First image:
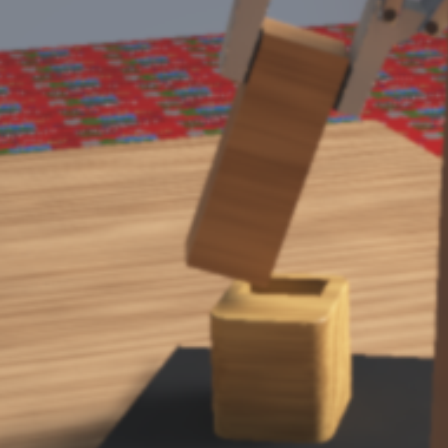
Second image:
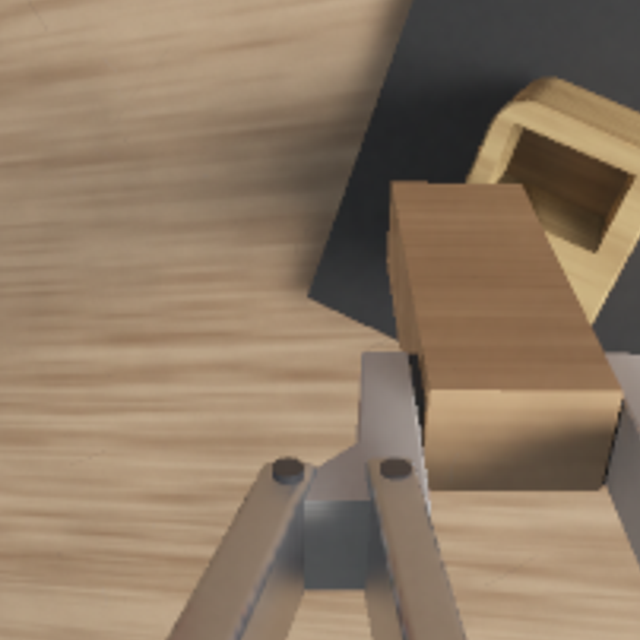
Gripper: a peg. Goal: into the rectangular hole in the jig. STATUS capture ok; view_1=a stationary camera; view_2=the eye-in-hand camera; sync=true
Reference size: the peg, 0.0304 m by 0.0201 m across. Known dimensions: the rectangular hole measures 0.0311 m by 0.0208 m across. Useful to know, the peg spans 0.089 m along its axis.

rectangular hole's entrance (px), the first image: (284,286)
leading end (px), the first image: (225,265)
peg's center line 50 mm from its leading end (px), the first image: (268,141)
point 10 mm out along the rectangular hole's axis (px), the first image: (283,260)
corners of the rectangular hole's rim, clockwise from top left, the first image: (249,276), (330,279), (320,296), (237,293)
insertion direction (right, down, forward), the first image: [0.03, 0.94, 0.35]
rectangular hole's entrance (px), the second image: (555,189)
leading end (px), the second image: (452,223)
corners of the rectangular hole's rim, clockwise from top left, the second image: (514,122), (636,175), (595,254), (479,202)
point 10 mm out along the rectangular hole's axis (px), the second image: (550,199)
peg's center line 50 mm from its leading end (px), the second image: (483,325)
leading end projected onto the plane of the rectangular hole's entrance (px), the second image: (462,211)
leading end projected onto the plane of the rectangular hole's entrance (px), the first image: (226,296)
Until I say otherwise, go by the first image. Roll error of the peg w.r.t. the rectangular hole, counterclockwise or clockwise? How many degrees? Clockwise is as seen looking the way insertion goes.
counterclockwise, 17 degrees
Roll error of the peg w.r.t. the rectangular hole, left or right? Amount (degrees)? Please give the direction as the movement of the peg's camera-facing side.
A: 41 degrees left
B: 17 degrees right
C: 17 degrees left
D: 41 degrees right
B
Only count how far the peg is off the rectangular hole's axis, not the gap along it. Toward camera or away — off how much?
9.6 mm toward the camera.
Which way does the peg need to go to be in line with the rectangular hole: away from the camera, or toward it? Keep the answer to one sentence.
It needs to go away from the camera.
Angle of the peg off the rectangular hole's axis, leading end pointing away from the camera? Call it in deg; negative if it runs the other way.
6
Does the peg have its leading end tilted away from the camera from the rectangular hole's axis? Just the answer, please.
yes
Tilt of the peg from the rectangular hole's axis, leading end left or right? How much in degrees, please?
left, 20 degrees
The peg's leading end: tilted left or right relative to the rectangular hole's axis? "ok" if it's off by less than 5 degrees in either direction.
left
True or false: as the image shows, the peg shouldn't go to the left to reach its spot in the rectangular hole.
True
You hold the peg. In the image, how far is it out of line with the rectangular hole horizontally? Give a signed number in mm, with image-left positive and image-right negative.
+21.3 mm
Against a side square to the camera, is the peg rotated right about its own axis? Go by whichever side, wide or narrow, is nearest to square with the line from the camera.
yes
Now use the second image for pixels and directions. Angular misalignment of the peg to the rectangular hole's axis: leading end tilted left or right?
left
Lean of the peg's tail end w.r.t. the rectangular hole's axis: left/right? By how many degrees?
right, 19 degrees
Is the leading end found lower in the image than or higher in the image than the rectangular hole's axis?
lower
